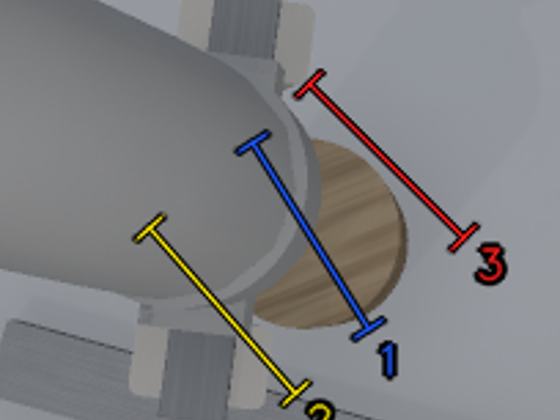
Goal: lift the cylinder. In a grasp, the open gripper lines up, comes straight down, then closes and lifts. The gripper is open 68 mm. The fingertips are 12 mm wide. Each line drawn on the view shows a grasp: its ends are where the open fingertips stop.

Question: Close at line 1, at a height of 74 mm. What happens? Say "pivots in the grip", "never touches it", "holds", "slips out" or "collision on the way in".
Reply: holds
